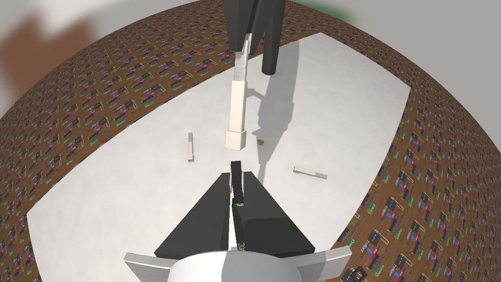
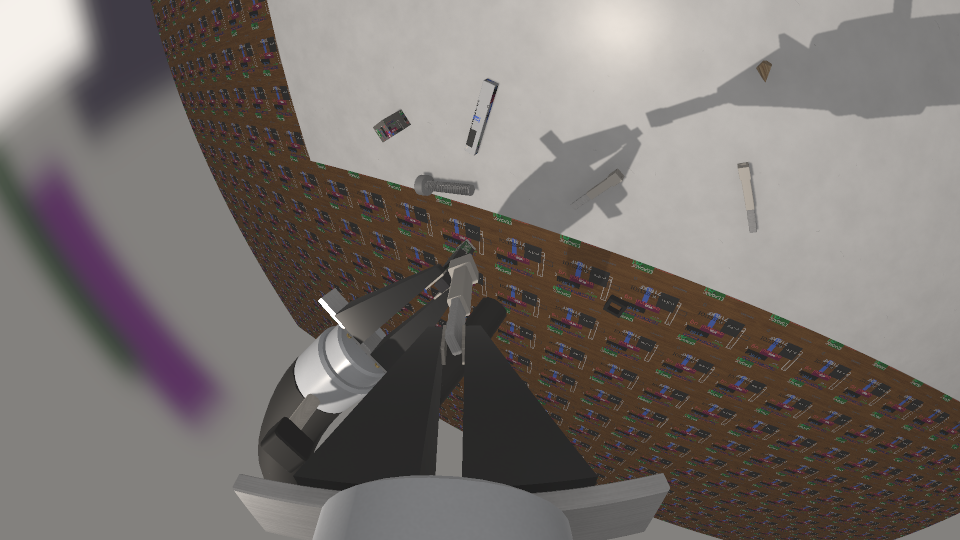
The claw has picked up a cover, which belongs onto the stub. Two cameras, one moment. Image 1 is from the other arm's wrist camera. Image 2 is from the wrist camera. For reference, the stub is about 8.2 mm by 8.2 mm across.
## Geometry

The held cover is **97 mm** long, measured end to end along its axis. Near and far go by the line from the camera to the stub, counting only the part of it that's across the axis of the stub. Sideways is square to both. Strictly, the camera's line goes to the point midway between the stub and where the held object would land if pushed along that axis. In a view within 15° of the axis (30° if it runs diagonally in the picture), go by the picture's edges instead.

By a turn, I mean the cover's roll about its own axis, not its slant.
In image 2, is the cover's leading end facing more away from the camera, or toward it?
Away
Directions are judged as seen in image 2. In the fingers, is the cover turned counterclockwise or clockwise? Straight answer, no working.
Counterclockwise
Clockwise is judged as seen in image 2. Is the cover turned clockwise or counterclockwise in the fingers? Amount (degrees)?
19 degrees counterclockwise
